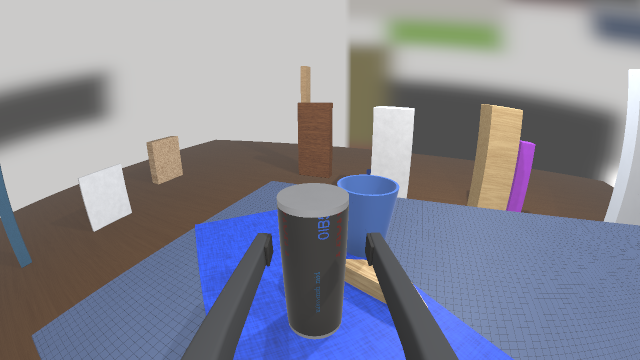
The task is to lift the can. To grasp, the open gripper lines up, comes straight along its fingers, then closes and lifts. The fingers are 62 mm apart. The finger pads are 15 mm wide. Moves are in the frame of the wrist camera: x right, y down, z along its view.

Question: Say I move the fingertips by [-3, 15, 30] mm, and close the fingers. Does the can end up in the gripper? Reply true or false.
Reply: true

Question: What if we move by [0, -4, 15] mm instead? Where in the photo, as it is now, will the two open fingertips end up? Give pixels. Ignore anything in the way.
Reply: [276, 232] and [362, 232]

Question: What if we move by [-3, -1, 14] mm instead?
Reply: [272, 236] and [358, 236]

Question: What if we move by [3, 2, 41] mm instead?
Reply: [285, 233] and [360, 232]
